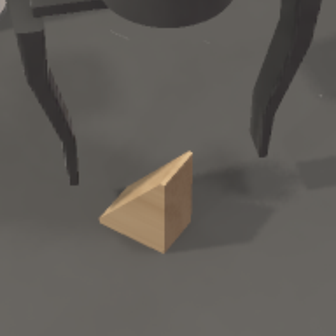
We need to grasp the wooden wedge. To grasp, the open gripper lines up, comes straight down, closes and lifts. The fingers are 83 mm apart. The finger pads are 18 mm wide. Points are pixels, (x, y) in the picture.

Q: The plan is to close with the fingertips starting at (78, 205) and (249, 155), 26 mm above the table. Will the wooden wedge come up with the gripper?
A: Yes.
